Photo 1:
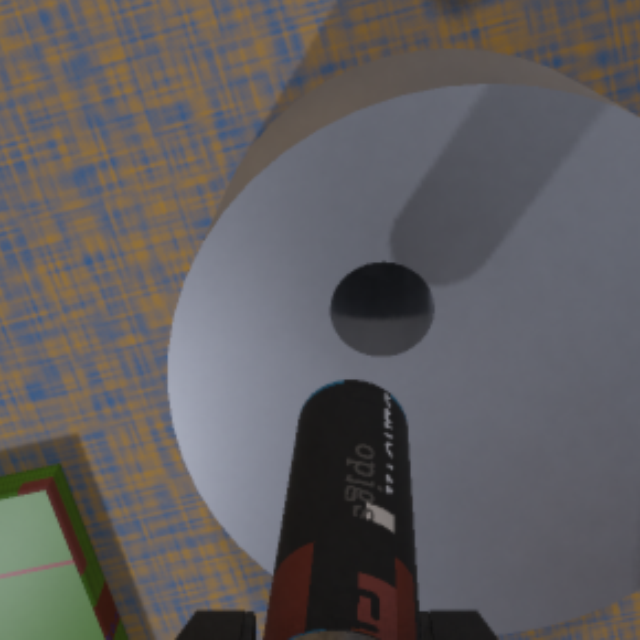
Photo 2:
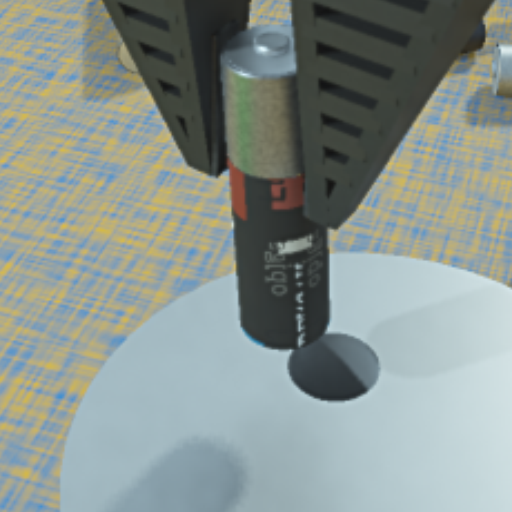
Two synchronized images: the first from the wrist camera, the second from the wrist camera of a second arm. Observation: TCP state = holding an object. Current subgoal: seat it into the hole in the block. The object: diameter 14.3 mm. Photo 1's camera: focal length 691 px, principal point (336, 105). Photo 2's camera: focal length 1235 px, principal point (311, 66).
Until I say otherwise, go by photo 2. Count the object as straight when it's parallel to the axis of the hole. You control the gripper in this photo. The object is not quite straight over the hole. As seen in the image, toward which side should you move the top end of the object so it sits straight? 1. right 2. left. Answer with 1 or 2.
1
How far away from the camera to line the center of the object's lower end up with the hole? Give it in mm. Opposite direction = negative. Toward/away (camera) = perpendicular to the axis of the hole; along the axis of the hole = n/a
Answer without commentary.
4.7
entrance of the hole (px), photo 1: (382, 310)
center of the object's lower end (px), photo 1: (352, 425)
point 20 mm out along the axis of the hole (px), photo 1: (392, 394)
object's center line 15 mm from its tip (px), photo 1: (348, 519)
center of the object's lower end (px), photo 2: (285, 319)
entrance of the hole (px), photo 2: (333, 366)
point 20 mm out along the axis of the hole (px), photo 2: (339, 277)
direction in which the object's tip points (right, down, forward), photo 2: [0.02, 0.85, 0.53]
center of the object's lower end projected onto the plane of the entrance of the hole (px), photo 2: (283, 385)
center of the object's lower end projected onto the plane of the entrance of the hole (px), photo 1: (350, 359)
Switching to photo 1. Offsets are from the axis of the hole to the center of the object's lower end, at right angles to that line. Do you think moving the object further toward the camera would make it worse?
No
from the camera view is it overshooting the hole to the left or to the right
to the left
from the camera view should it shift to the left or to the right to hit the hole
to the right
